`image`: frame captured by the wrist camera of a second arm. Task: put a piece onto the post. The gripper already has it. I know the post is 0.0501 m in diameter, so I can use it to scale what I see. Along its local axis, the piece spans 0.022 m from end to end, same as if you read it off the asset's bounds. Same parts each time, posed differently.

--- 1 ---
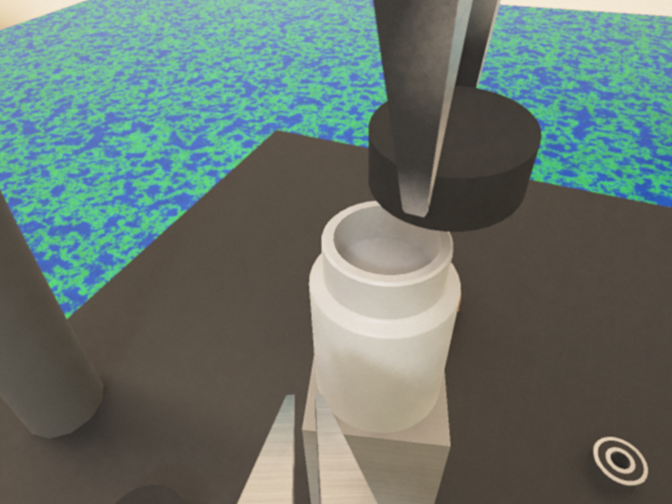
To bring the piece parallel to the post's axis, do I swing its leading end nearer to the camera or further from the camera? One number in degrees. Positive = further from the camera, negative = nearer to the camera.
-5
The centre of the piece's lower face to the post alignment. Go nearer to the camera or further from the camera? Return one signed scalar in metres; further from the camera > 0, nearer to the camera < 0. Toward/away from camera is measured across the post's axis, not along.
-0.0111
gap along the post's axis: 0.0214 m

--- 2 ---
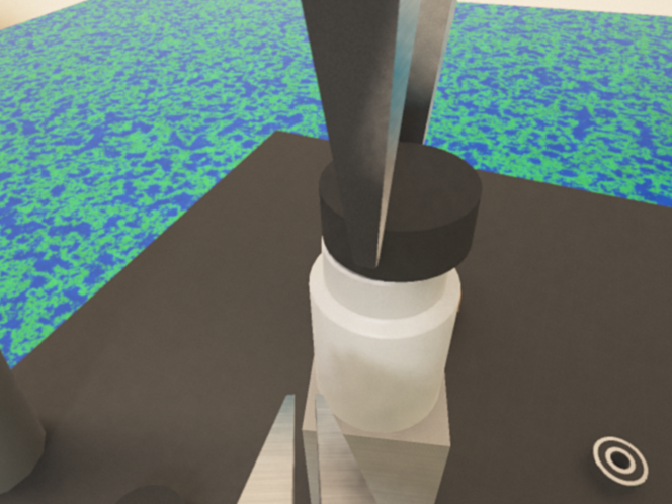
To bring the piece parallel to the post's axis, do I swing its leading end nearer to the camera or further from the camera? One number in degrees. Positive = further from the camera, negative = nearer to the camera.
0
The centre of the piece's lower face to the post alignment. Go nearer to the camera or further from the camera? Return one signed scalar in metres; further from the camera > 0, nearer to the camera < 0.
0.0010
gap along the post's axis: 0.0045 m

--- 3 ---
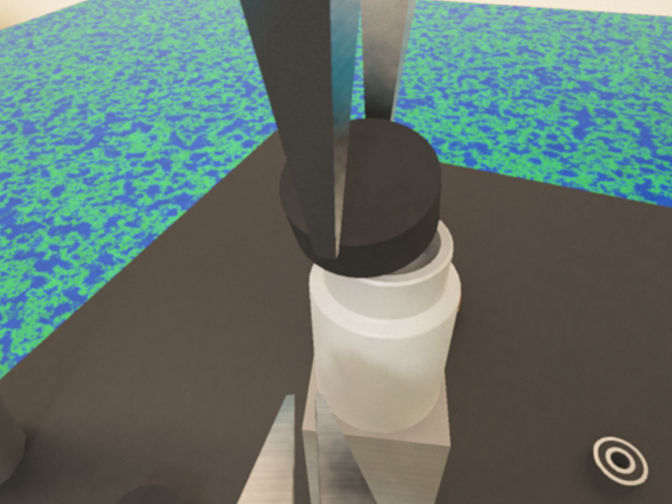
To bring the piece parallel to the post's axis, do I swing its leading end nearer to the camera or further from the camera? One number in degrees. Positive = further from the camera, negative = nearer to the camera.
-18
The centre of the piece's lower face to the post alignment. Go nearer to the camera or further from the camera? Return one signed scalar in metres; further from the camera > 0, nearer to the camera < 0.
-0.0028
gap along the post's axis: 0.0090 m
